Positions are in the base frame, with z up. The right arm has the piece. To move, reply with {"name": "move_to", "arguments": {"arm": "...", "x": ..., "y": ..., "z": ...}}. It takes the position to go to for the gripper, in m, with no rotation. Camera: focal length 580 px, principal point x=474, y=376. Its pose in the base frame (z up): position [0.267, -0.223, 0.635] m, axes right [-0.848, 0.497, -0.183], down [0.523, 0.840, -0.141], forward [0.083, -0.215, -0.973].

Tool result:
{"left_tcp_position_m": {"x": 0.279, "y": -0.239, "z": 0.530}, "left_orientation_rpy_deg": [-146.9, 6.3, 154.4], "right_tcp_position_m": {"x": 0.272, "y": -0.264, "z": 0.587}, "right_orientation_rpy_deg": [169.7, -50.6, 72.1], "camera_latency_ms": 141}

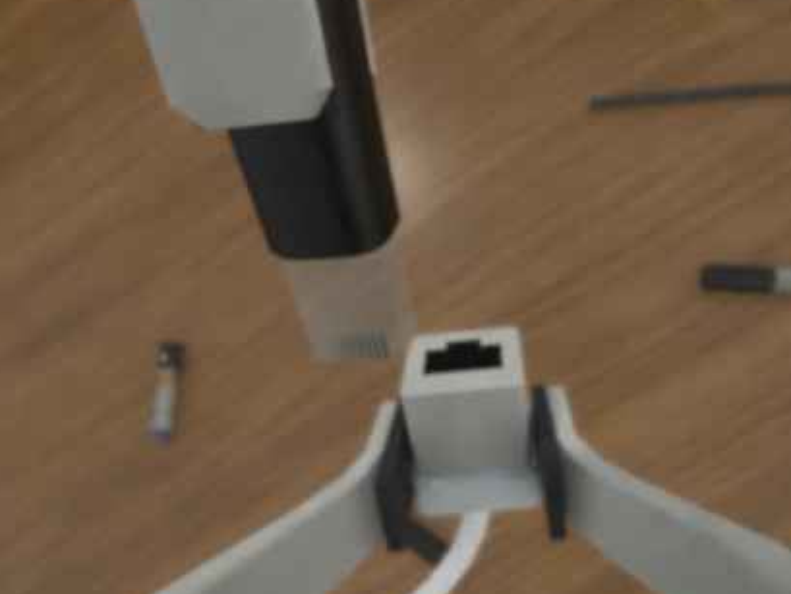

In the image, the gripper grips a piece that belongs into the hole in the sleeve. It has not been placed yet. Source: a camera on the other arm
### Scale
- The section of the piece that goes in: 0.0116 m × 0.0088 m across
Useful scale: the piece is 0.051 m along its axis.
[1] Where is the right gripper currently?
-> {"x": 0.272, "y": -0.264, "z": 0.587}

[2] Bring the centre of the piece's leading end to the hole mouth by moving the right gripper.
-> {"name": "move_to", "arguments": {"arm": "right", "x": 0.264, "y": -0.261, "z": 0.568}}
